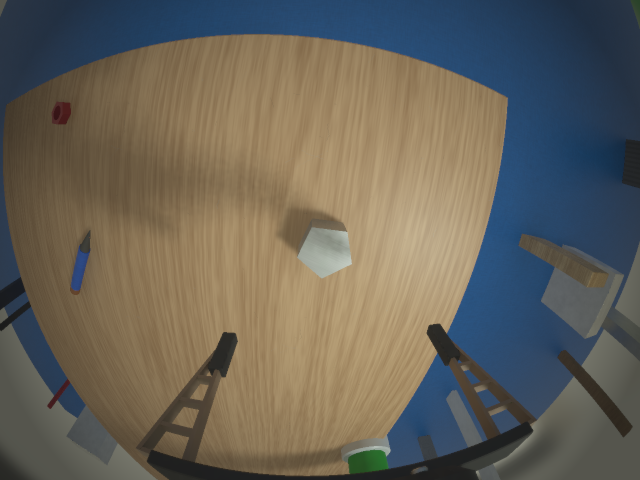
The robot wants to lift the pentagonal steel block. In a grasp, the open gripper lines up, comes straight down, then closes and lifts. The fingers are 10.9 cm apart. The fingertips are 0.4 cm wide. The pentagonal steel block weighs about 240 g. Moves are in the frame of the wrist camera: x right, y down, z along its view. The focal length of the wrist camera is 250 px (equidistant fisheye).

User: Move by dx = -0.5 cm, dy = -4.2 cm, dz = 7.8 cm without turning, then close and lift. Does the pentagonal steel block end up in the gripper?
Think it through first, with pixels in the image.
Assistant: Open fingertips: (258, 254) and (387, 251)
Their height above the table: 0.7 cm
Way in: clear.
The fingers overlap it by 2.0 cm from their tips.
Width at the pads: 3.8 cm
Once gripped, the pads press on it about 20° from head-on.
Weight: about 240 g
Center of mass: (325, 246), 0.9 cm horizontally from the middle of where it's gripped
The pads can hold that.
Answer: Yes

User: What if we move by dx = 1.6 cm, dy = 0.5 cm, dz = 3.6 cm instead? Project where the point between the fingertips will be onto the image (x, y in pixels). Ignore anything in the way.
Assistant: (355, 323)

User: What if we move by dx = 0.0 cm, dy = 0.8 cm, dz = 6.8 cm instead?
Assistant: (329, 315)

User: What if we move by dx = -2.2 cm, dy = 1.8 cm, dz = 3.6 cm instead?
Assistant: (300, 341)

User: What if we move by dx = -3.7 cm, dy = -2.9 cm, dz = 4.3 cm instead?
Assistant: (278, 275)
